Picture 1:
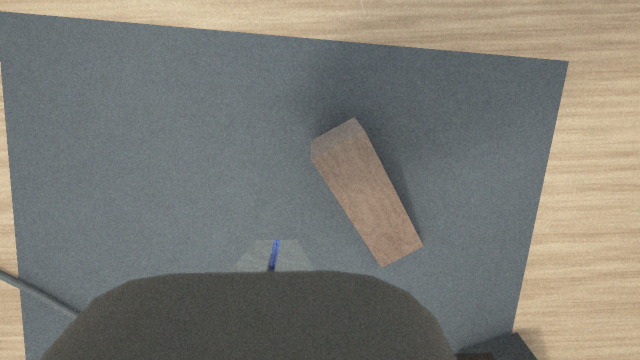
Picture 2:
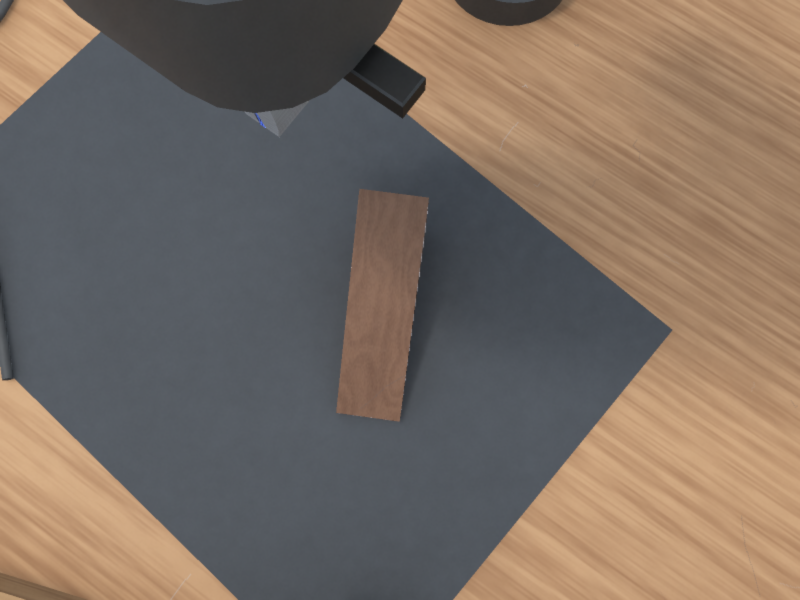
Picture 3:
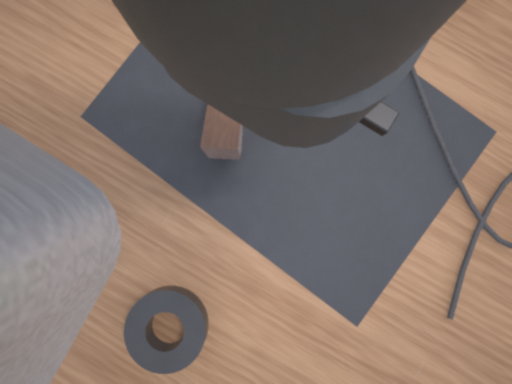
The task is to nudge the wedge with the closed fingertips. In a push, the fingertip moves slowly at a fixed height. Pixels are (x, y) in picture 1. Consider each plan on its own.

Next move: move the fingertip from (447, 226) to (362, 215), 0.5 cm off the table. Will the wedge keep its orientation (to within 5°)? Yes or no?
No

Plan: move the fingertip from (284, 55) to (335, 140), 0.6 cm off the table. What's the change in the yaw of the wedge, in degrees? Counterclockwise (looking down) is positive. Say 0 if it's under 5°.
0

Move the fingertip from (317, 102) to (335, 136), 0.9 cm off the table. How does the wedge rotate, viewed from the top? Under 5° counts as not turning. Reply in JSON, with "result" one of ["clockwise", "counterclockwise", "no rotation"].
{"result": "no rotation"}

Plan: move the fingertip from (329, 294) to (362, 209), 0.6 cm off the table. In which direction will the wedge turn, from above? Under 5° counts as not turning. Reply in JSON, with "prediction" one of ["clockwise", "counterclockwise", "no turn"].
{"prediction": "counterclockwise"}

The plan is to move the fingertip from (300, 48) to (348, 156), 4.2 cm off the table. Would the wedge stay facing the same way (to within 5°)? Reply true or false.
true
